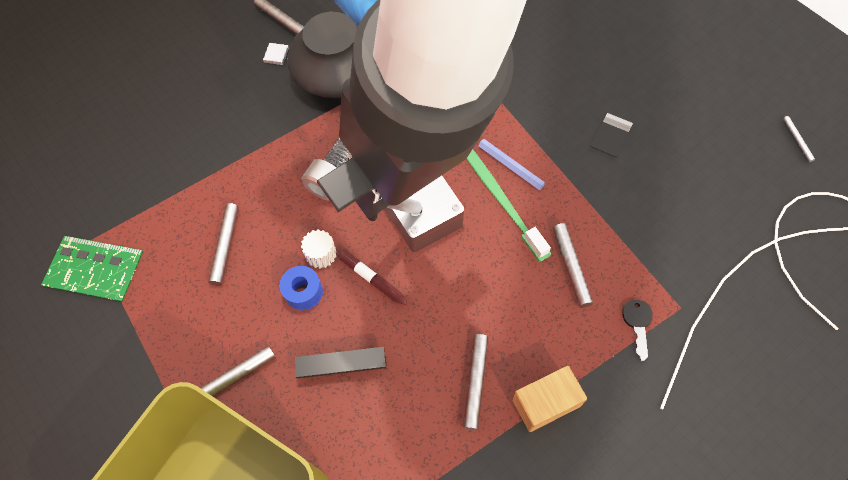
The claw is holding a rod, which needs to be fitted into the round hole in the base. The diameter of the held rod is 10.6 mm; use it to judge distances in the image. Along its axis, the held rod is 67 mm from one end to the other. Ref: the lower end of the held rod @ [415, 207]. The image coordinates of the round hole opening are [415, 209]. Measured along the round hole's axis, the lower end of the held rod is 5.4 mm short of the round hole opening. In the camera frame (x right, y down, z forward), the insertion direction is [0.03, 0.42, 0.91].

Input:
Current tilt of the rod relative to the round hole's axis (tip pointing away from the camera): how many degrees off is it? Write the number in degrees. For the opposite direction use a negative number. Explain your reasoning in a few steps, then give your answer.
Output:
Tip at [415, 207]
20 mm back along its center line: [404, 204]
If it were straight, that would be at [414, 194]
The difference has a component of 7.3 px toward the camera
At about 1.2 px/mm, that's 7.3 / 1.2 = 6.1 mm
Its top leans asin(6.1 / 20) = 18° that way, so its tip points away from the camera
Answer: 18
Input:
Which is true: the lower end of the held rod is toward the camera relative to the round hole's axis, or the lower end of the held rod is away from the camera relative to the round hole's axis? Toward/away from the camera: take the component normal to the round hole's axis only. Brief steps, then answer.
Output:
Tip at [415, 207], round hole at [415, 209]
Gap along the axis ≈ 5.4 mm
Pushed straight in, it lands at [415, 210]
Its miss has a component of 1.8 px toward the camera
Scale that way ≈ 1.16 px/mm
Offset = 1.8 / 1.16 = 1.6 mm
Answer: toward
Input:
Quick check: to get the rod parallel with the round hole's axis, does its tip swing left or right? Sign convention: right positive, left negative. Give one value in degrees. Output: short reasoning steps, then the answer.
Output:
Tip at [415, 207]
20 mm back along its center line: [404, 204]
If it were straight, that would be at [414, 194]
The difference has a component of 10.5 px left
At about 1.37 px/mm, that's 10.5 / 1.37 = 7.7 mm
Its top leans asin(7.7 / 20) = 23° that way, so its tip points right
Answer: -23
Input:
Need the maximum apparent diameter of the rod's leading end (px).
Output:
14 px
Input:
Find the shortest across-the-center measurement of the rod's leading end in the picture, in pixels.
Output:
13 px
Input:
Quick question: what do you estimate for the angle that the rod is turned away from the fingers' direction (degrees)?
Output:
32 degrees
